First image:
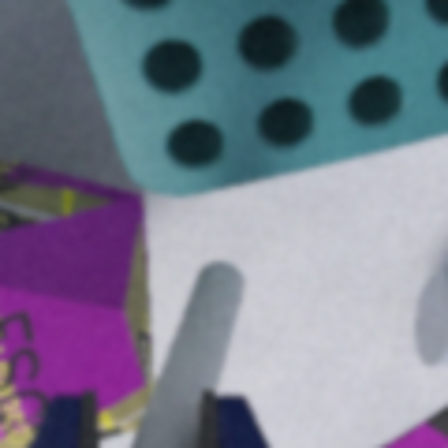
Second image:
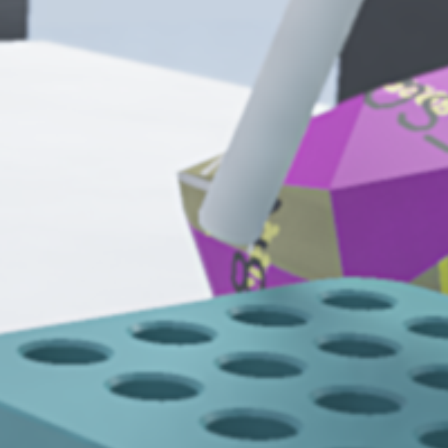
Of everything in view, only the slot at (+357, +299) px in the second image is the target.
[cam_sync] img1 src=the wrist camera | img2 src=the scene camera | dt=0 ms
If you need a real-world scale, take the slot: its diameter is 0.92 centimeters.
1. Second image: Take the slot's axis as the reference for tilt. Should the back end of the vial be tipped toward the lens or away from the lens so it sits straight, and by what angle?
Away from the lens, 9°
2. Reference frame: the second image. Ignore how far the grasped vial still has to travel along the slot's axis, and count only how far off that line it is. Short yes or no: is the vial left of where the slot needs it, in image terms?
Yes
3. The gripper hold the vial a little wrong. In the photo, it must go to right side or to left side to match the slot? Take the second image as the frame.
Right side
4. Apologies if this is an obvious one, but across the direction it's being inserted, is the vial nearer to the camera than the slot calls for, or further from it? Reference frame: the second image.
further
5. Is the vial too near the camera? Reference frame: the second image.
No
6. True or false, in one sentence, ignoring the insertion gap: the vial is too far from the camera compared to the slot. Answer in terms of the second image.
True, it is too far from the camera.
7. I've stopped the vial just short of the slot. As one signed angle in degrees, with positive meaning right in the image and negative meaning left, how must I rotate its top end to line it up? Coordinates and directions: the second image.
-18°
